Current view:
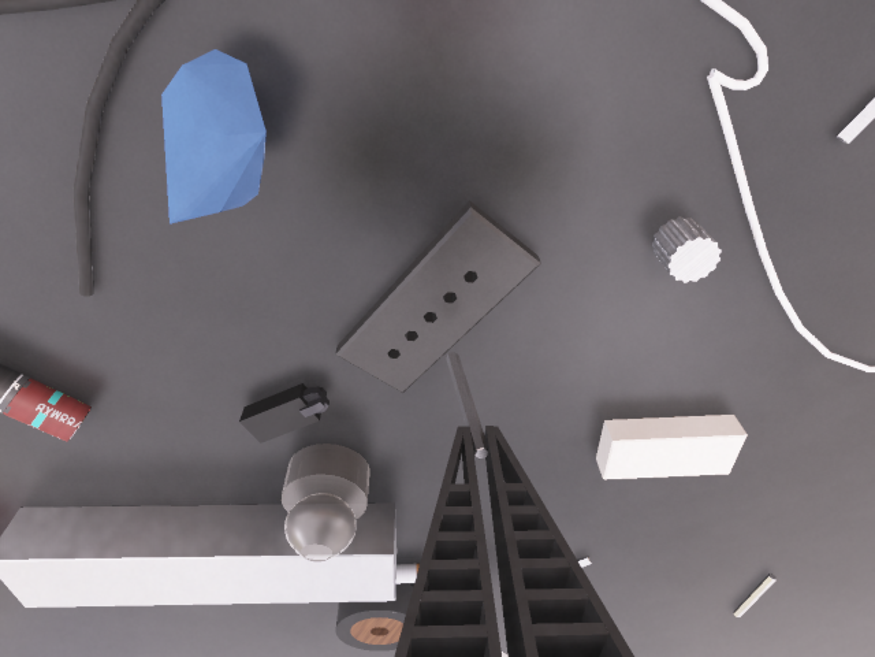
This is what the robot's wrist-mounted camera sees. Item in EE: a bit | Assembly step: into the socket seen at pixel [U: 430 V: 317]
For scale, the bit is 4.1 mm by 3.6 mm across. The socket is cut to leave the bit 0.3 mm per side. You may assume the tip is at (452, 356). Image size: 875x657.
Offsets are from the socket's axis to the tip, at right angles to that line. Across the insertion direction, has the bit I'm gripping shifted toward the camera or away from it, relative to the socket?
It has shifted away from the camera.
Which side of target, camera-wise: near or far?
Far.
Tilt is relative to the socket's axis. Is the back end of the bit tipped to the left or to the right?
right
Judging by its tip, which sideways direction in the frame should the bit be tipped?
Right
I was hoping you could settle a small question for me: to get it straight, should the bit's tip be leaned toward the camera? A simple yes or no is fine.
Yes
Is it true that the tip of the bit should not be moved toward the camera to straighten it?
No
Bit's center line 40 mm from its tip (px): (480, 448)
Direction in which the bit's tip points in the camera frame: [-0.15, -0.55, 0.82]
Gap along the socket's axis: 12.1 mm
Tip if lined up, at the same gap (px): (431, 340)
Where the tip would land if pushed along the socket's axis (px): (450, 333)
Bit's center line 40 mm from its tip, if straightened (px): (461, 455)
